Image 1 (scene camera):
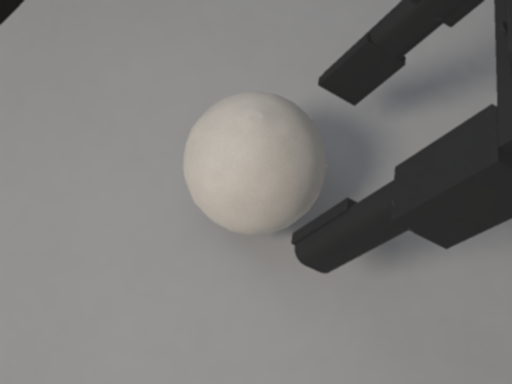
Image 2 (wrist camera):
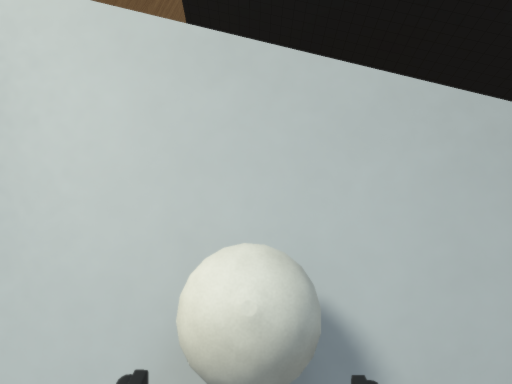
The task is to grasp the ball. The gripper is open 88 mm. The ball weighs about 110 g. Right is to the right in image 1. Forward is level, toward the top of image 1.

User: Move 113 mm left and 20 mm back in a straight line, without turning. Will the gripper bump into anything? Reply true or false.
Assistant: true
